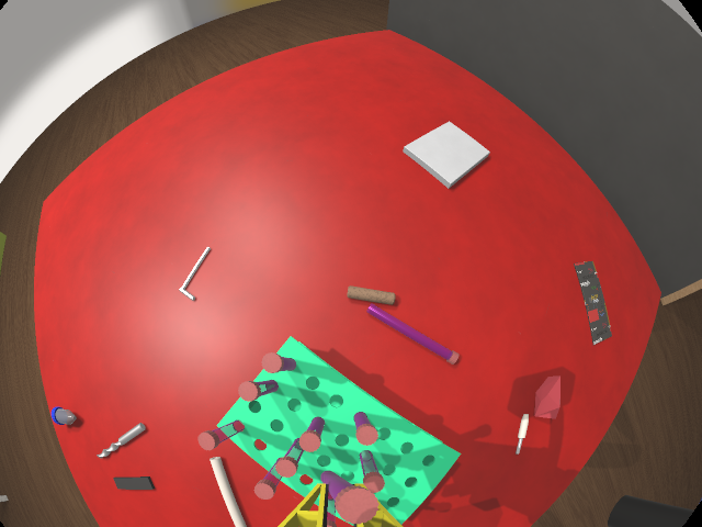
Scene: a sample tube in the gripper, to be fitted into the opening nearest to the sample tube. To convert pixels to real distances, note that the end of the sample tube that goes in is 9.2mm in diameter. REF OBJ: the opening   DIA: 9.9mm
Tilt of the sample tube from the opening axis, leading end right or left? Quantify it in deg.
left, 5 degrees
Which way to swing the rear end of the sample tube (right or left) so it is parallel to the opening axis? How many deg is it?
left, 5 degrees
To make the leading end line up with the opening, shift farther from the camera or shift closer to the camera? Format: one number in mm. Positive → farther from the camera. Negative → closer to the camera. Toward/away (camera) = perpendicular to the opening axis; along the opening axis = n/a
2
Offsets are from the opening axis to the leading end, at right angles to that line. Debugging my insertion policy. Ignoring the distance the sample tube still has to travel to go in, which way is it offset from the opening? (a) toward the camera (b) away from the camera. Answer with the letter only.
a
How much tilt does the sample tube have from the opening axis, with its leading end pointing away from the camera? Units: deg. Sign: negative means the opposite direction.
19
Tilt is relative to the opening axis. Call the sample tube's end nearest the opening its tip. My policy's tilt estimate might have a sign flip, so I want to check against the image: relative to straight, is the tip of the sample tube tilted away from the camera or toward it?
The tip is tilted away from the camera.
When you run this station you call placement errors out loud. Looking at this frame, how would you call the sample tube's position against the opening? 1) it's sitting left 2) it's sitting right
2
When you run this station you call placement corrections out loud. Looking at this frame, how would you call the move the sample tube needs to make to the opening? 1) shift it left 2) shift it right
1
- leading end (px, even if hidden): [328, 477]
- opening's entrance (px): [324, 461]
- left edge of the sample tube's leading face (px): [321, 476]
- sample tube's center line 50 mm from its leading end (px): [338, 487]
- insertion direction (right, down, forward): [-0.01, 0.37, 0.93]
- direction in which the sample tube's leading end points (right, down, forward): [-0.14, 0.64, 0.76]
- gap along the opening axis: 35 mm
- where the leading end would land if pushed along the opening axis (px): [330, 459]
